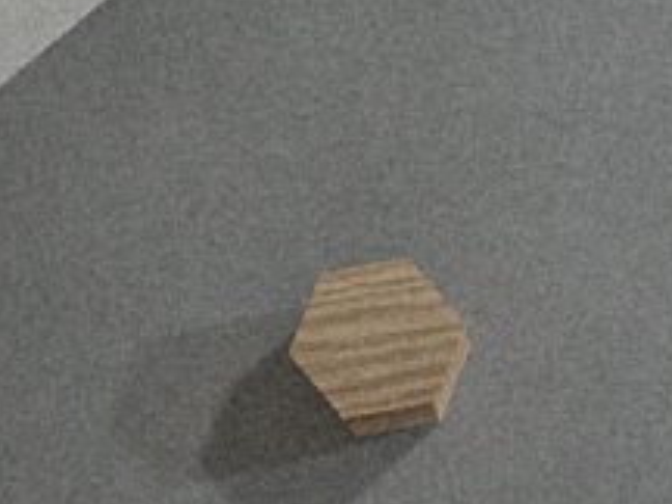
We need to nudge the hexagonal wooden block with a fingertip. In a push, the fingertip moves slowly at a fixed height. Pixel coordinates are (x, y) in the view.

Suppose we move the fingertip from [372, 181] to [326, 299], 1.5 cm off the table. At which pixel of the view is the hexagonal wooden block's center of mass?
[382, 348]

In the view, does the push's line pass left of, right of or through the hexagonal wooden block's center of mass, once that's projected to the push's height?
Left of it

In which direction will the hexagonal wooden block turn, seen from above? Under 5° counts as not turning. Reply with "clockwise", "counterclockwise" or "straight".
counterclockwise
